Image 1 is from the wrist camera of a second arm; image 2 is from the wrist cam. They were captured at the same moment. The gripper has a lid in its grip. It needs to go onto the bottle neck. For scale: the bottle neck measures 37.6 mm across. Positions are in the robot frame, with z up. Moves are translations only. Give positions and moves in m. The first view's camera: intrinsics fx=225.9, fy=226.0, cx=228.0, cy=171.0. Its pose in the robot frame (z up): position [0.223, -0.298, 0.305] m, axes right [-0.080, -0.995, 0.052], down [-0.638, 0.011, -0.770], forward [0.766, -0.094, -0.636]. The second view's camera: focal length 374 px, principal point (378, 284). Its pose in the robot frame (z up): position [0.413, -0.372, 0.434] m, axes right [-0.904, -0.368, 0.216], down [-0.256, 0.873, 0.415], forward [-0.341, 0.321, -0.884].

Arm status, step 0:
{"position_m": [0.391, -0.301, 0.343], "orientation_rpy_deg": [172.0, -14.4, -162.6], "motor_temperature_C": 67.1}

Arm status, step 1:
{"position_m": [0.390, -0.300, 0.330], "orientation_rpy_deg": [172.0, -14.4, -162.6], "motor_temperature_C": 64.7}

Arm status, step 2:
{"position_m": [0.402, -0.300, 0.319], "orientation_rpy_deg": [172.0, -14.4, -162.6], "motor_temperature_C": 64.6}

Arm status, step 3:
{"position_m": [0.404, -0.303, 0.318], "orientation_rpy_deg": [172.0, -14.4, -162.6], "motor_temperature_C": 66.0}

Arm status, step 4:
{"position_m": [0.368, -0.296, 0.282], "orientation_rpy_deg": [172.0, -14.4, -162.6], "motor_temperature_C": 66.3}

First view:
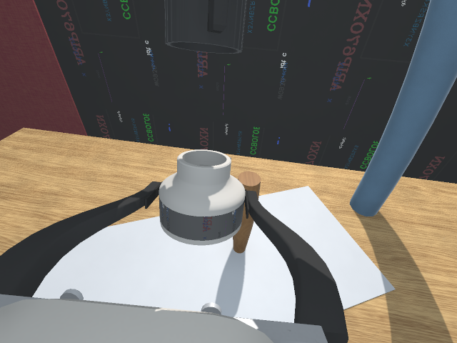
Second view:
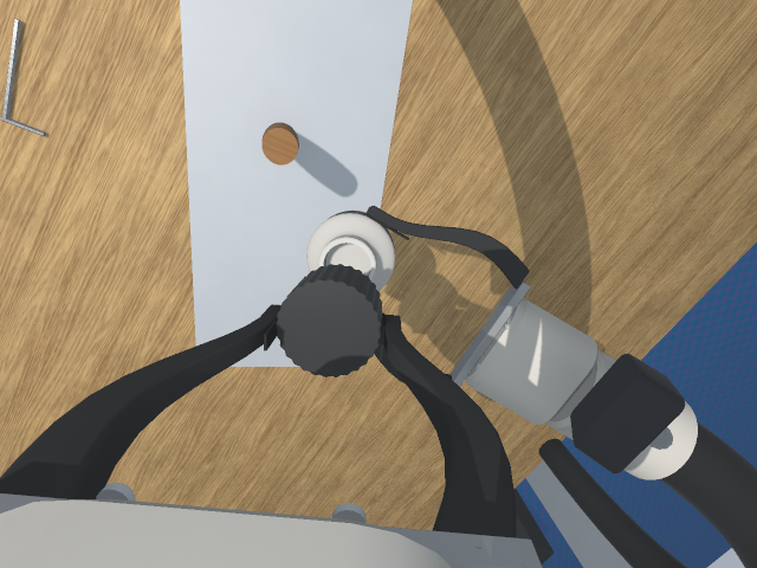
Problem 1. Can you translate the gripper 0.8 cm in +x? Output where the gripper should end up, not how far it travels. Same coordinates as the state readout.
[0.376, -0.296, 0.282]

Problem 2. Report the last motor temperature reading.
66.3 C

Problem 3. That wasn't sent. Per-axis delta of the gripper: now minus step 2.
[-0.034, 0.004, -0.037]

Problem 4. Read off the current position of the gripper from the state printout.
[0.368, -0.296, 0.282]
